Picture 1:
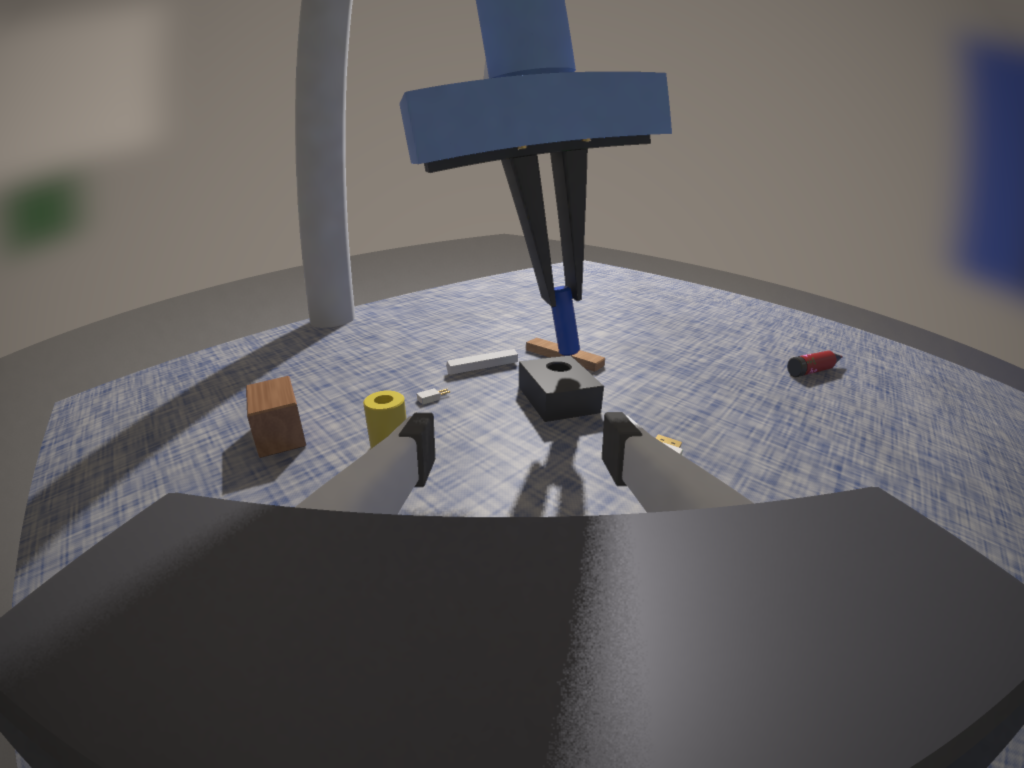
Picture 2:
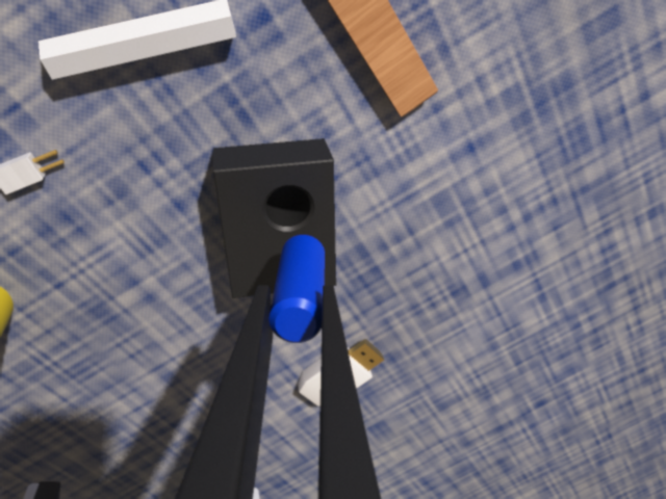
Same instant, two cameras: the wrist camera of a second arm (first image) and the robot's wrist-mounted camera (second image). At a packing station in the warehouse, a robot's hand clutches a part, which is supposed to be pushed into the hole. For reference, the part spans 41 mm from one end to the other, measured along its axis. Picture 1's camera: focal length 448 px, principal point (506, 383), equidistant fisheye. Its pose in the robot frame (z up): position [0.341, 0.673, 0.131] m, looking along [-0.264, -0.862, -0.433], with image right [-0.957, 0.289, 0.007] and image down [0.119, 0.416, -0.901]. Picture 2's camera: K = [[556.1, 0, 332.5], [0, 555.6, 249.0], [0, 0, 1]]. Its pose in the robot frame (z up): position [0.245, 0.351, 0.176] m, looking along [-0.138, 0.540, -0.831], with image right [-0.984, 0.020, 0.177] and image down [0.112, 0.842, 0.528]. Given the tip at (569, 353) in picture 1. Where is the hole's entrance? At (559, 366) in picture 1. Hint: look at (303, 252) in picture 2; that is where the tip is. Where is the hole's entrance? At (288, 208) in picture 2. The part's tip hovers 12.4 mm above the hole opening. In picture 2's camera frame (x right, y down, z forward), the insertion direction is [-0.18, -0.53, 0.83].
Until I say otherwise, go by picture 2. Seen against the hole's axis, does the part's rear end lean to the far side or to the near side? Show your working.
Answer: Tip at (303, 252)
30 mm back along its center line: (298, 302)
If it were straight, that would be at (318, 312)
The difference has a component of 13.3 px to the near side
At about 2.96 px/mm, that's 13.3 / 2.96 = 4.5 mm
Its rear end leans asin(4.5 / 30) = 9° that way, so its tip points to the far side
Answer: near side
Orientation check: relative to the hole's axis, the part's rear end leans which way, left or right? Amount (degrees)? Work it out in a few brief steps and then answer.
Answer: Tip at (303, 252)
30 mm back along its center line: (298, 302)
If it were straight, that would be at (318, 312)
The difference has a component of 17.4 px left
At about 3.8 px/mm, that's 17.4 / 3.8 = 4.6 mm
Its rear end leans asin(4.6 / 30) = 9° that way, so its tip points right
Answer: 9° left
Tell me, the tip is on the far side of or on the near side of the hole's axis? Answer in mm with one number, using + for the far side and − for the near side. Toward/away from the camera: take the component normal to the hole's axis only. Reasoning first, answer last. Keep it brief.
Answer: Picture 2: tip at (303, 252), hole at (288, 208)
Picture 1: tip at (569, 353), hole at (559, 366)
Let g be the gap along the axis, d the offset away from picture 2's camera, and s the offset to the right in picture 2
s ≈ 1.3 mm
In picture 2 it looks 14.2 mm out along the axis: 0.48 g + 0.88 d - 0.01 s = 14.2
In picture 1 it looks 8.6 mm out along the axis: 0.92 g - 0.33 d + 0.21 s = 8.6
Solving: g = 12.4 mm, d = 9.4 mm
Answer: 9.4
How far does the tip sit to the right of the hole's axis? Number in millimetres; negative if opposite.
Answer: 1.3
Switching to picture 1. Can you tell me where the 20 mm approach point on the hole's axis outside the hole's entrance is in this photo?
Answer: (560, 336)
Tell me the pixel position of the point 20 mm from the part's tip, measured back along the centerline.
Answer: (564, 321)
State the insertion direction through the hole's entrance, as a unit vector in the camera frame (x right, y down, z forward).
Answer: [-0.01, 0.90, 0.43]
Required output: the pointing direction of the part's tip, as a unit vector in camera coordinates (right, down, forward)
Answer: [0.19, 0.91, 0.36]
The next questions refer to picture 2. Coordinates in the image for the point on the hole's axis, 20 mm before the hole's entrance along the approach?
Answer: (296, 240)
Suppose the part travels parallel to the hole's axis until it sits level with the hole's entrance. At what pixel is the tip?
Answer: (298, 232)
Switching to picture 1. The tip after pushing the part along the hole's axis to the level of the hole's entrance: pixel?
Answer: (568, 371)
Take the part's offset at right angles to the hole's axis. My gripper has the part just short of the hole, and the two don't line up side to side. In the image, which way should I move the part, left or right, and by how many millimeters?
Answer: Left, 6.2 mm
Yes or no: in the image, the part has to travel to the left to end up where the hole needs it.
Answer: Yes
